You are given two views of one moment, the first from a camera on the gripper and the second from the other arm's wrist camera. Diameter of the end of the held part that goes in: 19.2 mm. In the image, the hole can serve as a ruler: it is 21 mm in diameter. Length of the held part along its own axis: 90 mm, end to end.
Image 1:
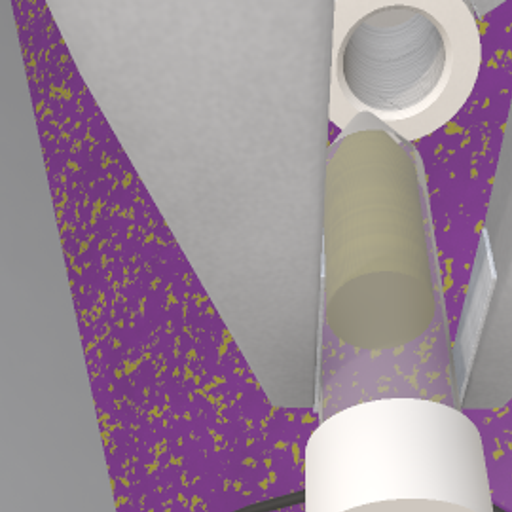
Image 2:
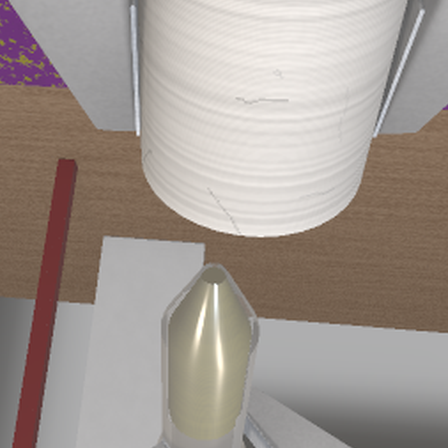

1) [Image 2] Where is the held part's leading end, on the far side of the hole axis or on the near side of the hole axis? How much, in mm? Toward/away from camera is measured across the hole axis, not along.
near side, 5.1 mm
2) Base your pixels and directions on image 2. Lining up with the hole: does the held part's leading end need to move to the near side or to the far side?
far side
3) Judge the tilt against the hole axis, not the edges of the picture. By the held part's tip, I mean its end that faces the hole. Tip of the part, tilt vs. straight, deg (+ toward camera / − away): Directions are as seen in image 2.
3°
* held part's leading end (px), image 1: (364, 122)
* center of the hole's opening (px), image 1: (394, 66)
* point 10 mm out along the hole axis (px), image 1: (396, 91)
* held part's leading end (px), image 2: (214, 273)
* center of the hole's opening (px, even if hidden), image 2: (251, 155)
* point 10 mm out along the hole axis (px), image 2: (245, 200)
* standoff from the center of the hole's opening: 23.7 mm
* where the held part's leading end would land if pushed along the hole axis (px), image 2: (221, 175)
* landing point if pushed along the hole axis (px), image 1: (362, 60)
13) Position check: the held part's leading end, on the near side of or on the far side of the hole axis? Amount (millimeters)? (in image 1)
near side, 2.0 mm
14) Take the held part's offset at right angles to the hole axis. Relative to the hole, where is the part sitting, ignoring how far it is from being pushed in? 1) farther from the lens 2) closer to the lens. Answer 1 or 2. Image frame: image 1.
2
